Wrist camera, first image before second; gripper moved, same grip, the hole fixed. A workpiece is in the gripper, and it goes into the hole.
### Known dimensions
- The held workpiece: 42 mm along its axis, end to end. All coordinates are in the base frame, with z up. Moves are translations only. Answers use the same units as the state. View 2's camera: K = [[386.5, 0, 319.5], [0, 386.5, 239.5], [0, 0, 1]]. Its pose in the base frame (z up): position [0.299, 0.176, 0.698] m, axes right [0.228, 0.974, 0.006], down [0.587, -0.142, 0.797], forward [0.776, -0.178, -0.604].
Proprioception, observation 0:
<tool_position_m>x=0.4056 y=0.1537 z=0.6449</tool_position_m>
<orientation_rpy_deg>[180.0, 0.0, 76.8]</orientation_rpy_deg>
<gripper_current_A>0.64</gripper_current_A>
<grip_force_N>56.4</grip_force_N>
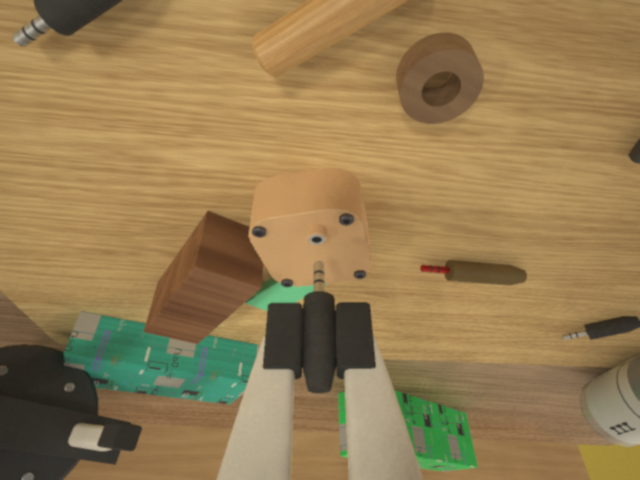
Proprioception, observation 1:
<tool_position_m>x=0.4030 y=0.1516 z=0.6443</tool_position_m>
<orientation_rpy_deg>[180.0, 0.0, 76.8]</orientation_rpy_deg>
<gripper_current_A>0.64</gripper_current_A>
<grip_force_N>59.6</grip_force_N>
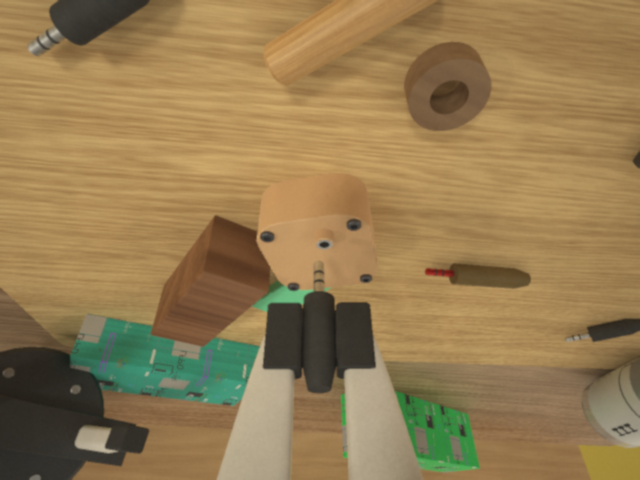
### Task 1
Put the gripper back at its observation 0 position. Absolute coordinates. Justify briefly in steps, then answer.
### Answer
Now at x=0.4030 y=0.1516 z=0.6443
Move by x=0.0026 y=0.0021 z=0.0006
x: 0.4030 + 0.0026 = 0.4056
y: 0.1516 + 0.0021 = 0.1537
z: 0.6443 + 0.0006 = 0.6449
Answer: x=0.4056 y=0.1537 z=0.6449

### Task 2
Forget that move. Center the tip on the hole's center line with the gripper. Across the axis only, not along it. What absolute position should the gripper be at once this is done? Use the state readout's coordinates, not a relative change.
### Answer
x=0.4036 y=0.1535 z=0.6443

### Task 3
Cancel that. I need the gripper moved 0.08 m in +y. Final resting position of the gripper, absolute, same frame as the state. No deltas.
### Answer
x=0.4030 y=0.2316 z=0.6443
